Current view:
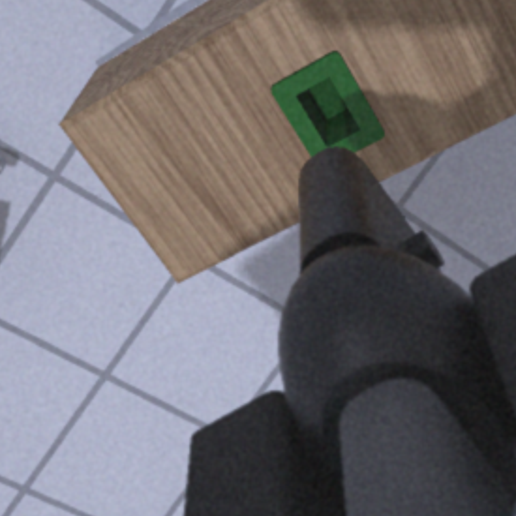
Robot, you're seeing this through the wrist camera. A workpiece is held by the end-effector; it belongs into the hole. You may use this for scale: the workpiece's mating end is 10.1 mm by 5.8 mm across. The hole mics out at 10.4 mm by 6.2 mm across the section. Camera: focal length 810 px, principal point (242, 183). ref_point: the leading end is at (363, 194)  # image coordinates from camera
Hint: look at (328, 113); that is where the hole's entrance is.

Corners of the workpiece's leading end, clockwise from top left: (333, 181), (361, 163), (393, 206), (365, 224)
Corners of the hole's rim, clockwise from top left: (295, 95), (329, 76), (360, 130), (327, 147)
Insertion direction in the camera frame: [0.05, -0.44, 0.90]
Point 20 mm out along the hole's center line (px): (334, 165)
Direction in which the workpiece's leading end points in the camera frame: [0.06, -0.35, 0.94]
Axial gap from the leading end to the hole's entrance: 25 mm
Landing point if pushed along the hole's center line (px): (350, 123)
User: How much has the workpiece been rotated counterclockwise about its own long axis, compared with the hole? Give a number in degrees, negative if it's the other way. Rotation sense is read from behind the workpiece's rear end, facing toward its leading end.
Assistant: 6
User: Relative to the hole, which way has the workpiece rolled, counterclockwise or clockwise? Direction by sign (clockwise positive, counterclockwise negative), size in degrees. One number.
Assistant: -6
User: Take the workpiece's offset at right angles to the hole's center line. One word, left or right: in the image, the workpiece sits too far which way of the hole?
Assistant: right
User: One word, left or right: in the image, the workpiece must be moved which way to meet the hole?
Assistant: left
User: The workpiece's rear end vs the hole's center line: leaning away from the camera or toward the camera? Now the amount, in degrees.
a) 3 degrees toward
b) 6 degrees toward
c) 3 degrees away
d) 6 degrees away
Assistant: b
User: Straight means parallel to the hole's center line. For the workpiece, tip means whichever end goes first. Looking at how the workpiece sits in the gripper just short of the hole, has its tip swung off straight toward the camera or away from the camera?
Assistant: Its tip has swung 6° away from the camera.
